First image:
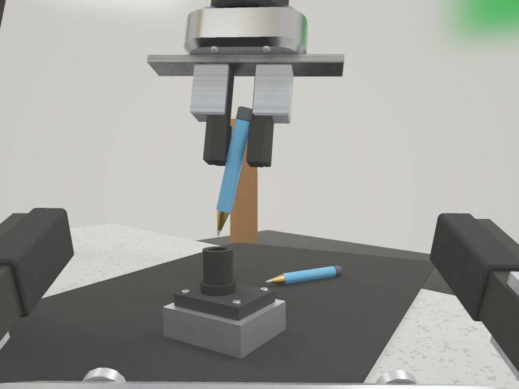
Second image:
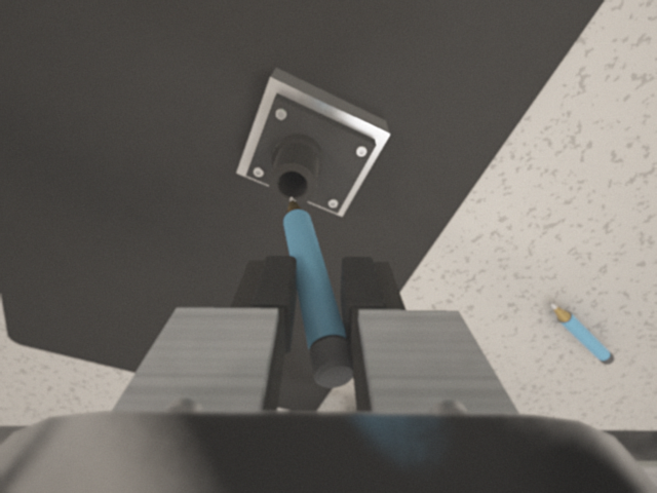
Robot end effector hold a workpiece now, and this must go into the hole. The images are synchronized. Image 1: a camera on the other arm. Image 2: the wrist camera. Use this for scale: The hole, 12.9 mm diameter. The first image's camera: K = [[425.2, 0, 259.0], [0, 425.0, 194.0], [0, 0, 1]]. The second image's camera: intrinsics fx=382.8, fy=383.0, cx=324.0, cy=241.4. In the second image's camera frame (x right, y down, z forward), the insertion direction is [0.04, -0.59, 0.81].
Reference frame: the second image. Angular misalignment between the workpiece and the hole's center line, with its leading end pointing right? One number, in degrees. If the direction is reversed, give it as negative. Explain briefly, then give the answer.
Leading end at (291, 198)
50 mm back along its center line: (310, 275)
If it were straight, that would be at (274, 277)
The difference has a component of 35.0 px right
At about 3.17 px/mm, that's 35.0 / 3.17 = 11.0 mm
Its tail end leans asin(11.0 / 50) = 13° that way, so its leading end points left
=> -13
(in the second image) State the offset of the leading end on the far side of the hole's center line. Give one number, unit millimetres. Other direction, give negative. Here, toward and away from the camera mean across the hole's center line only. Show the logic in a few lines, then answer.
The second image: leading end at (291, 198), hole at (292, 185)
The first image: leading end at (217, 236), hole at (217, 248)
Let g be the gap along the axis, d the offset away from the second image's camera, and s the offset to the right in the second image
s ≈ 0.8 mm
In the second image it looks 5.4 mm out along the axis: 0.48 g + 0.88 d = 5.4
In the first image it looks 8.2 mm out along the axis: 0.98 g - 0.17 d - 0.09 s = 8.2
Solving: g = 8.7 mm, d = 1.4 mm
=> 1.4
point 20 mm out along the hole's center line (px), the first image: (217, 219)
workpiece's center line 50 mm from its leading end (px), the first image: (233, 163)
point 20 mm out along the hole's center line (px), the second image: (287, 209)
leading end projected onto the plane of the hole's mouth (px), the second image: (293, 188)
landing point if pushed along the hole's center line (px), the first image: (217, 249)
